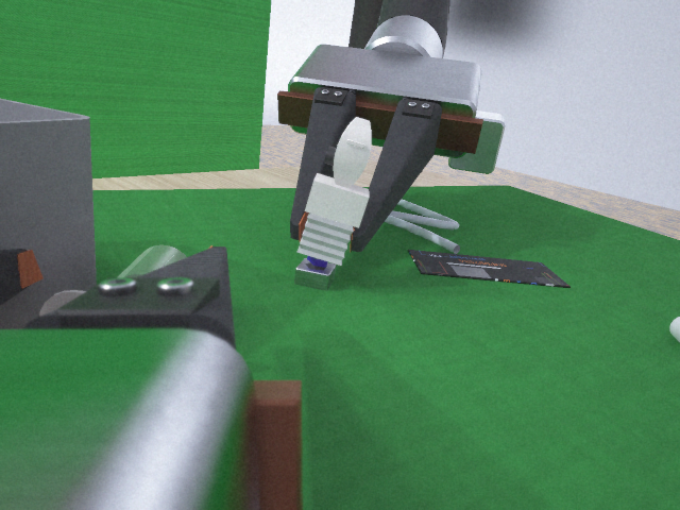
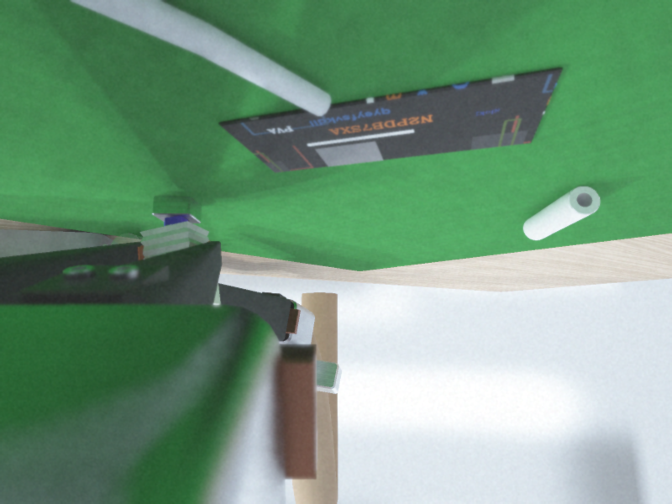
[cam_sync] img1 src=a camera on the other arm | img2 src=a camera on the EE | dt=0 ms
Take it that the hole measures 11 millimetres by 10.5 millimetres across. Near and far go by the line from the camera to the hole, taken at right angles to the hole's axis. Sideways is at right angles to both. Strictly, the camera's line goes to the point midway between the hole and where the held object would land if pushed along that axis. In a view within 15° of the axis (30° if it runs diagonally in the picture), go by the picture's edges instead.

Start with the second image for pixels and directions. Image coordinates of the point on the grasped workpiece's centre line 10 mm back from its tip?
(176, 240)
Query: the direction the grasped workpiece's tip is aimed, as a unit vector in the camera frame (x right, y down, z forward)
[-0.17, -0.96, 0.21]
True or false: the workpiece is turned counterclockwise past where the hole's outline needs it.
True
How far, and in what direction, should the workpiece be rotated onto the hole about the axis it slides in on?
10.0 degrees clockwise
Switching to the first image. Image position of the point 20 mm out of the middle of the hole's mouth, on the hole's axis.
(321, 227)
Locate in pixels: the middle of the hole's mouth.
(316, 266)
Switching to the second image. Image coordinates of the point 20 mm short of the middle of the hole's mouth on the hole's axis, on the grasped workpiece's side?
(174, 262)
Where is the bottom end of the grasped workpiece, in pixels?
(174, 219)
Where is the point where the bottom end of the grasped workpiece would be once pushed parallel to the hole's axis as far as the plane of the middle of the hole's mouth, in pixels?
(175, 217)
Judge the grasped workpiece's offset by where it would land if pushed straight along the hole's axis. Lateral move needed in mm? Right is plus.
1.0 mm
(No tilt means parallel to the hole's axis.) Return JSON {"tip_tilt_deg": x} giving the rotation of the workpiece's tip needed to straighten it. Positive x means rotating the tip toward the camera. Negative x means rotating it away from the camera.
{"tip_tilt_deg": 5.2}
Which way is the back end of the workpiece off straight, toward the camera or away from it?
Toward the camera, by 5.2°.
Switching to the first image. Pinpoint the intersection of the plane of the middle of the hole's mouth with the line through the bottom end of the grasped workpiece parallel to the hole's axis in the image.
(317, 264)
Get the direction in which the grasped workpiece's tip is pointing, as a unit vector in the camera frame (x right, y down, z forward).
[-0.29, 0.89, 0.35]
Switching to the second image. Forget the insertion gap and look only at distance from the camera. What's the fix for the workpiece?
Move it away from the camera.
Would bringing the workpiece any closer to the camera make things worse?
Yes
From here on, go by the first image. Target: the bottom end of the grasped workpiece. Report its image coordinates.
(317, 262)
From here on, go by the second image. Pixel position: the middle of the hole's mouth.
(177, 219)
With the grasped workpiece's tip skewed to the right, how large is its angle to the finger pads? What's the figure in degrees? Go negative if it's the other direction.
-9.7
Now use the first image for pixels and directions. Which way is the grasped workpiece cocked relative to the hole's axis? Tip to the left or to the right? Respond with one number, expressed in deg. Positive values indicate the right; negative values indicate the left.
-9.9
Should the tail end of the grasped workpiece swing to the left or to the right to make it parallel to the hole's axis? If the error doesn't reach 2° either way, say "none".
Left
